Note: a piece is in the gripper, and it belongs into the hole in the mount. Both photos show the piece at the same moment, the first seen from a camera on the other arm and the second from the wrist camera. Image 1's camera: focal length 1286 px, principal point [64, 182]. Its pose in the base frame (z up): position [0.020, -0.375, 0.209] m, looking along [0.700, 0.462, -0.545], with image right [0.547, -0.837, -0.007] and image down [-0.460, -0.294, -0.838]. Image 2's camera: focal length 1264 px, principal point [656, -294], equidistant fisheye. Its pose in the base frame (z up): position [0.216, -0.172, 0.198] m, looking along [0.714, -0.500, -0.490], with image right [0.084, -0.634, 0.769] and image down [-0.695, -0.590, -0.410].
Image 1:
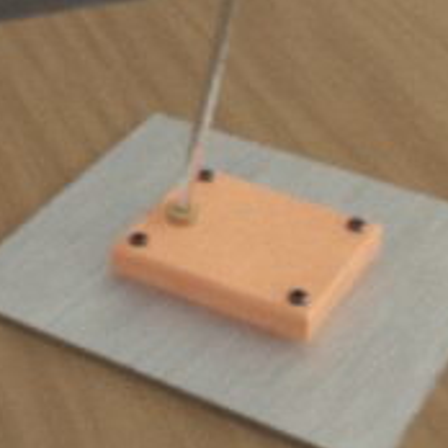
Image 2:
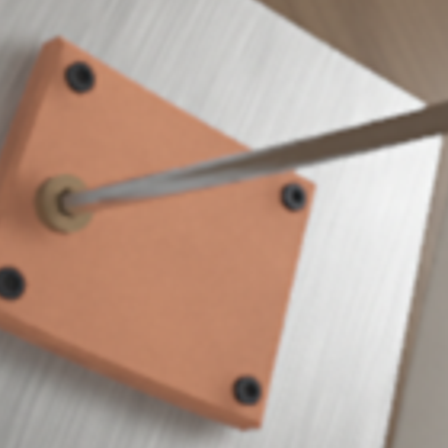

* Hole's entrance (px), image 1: [182, 207]
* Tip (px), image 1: [182, 206]
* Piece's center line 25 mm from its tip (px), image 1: [200, 128]
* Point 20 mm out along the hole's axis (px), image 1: [185, 144]
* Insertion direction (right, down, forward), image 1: [0.01, 0.84, 0.55]
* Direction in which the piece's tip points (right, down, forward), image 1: [-0.13, 0.82, 0.56]
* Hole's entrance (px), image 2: [69, 202]
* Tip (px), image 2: [71, 203]
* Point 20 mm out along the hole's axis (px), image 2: [129, 185]
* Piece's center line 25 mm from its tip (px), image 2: [168, 183]
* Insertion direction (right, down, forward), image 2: [-0.77, 0.41, 0.49]
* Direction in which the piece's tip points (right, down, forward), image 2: [-0.85, 0.37, 0.38]
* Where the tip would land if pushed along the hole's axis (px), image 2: [70, 203]
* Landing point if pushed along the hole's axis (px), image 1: [182, 207]

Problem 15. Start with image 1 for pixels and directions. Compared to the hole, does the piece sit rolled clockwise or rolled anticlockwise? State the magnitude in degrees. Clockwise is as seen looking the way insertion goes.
Unclear from this view: somewhere between 14° clockwise and 20° anticlockwise. A closer look or another angle would help.

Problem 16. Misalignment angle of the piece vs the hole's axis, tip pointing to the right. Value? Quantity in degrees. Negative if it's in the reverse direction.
-8

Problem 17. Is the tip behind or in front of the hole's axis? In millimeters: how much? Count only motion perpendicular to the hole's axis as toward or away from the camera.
0 mm

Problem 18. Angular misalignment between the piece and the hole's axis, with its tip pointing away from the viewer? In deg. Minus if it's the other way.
1

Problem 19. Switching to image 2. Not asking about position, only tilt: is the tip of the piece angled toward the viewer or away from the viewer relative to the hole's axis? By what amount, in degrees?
8° toward

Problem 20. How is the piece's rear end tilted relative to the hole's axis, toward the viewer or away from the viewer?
Away
